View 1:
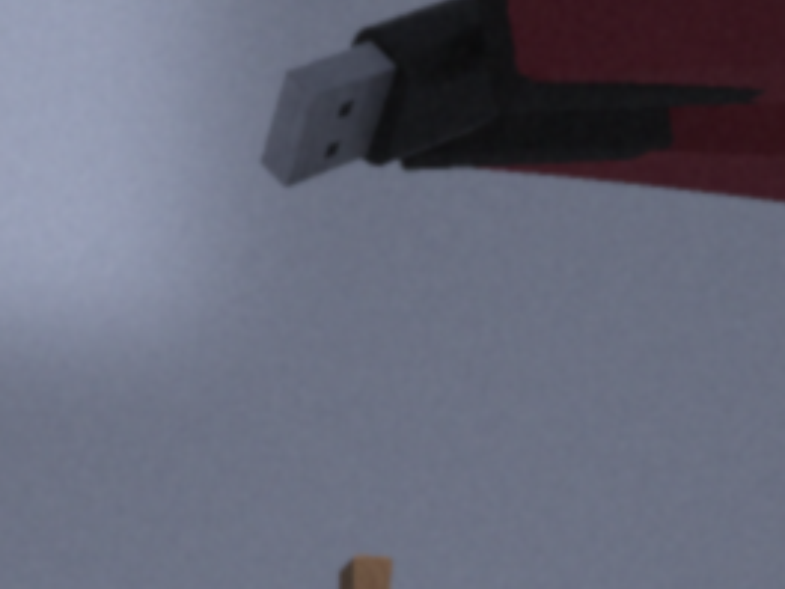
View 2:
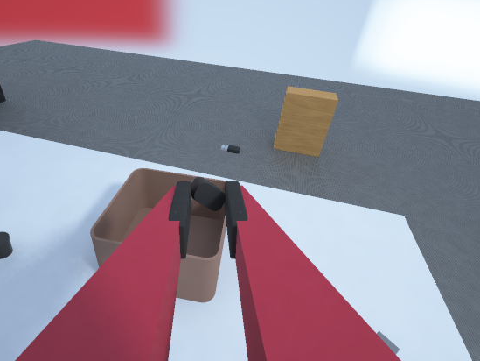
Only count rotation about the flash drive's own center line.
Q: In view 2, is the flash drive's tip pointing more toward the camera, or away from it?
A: away

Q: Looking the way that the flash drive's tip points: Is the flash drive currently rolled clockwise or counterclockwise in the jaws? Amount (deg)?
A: 31° clockwise
